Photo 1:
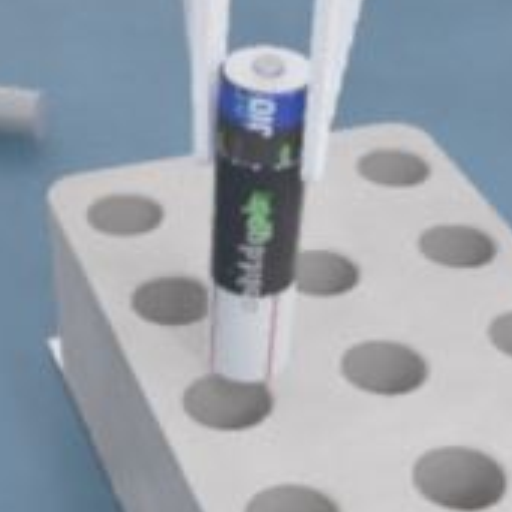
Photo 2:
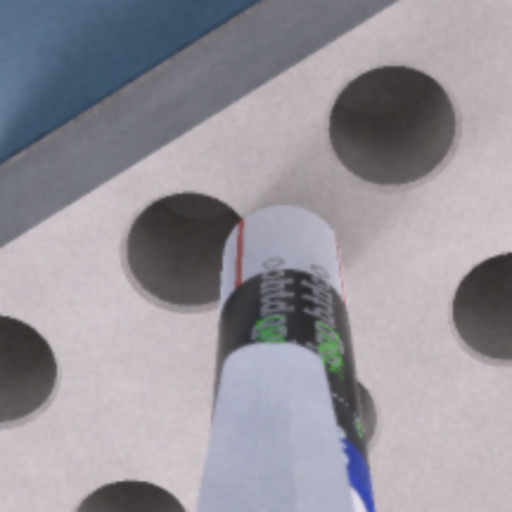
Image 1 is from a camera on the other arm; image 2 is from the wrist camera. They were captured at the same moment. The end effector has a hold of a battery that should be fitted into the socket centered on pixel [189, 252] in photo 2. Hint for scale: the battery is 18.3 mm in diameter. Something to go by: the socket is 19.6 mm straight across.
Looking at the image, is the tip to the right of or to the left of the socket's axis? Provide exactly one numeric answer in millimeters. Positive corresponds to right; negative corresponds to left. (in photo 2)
14
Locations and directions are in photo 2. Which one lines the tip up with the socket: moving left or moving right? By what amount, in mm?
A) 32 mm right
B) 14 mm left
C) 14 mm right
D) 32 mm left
B
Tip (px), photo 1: (245, 356)
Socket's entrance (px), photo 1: (227, 397)
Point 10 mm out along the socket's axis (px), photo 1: (229, 360)
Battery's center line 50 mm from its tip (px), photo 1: (262, 146)
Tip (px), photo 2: (282, 257)
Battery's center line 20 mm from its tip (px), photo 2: (284, 320)
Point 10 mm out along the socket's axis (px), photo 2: (184, 281)
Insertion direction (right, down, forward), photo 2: [-0.08, -0.31, 0.95]
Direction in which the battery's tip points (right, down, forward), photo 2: [-0.08, -0.31, 0.95]
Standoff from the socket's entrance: 0 mm
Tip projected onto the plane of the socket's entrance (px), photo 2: (282, 257)
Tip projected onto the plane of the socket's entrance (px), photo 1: (245, 357)
